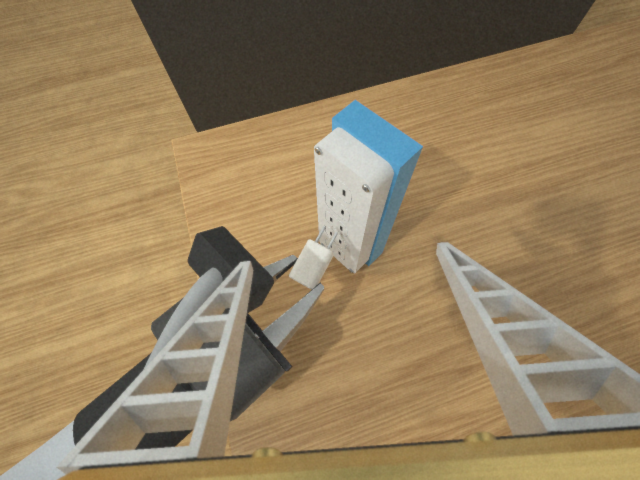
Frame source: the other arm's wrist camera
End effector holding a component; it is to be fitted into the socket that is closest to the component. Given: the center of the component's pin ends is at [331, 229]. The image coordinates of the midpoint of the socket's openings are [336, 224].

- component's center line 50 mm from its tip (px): [304, 277]
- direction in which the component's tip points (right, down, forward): [0.48, -0.87, 0.11]
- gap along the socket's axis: 6.9 mm
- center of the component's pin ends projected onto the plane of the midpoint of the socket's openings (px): [336, 224]
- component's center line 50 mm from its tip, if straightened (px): [291, 266]
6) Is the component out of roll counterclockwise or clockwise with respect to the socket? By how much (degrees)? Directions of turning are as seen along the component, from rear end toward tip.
Unclear from this view: probably between 9° clockwise and 22° counterclockwise. I'd look again from closer, or from another side.
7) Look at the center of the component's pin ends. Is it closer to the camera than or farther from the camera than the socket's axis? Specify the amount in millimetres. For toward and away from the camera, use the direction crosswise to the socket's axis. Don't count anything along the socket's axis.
Can't tell exactly from this view: somewhere between 3.0 mm closer and 9.0 mm farther. A closer look or another angle would help.
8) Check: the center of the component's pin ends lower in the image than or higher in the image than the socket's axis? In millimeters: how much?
lower, 0.3 mm
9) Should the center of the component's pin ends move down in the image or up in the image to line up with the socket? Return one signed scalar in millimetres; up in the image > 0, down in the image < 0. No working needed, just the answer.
+0.3
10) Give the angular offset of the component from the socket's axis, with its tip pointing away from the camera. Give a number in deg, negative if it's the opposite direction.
-10
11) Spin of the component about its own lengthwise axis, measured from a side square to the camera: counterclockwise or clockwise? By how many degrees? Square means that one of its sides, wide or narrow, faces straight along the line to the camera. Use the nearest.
Can't tell exactly from this view: somewhere between 3° clockwise and 28° counterclockwise. I'd look again from closer, or from another side.
